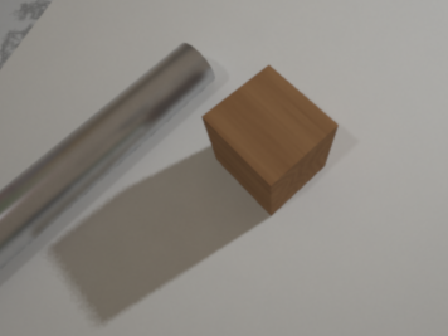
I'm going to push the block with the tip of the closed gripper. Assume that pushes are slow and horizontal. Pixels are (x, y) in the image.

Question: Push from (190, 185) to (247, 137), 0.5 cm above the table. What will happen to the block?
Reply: It slides, and turns clockwise by about 30° (seen from above).
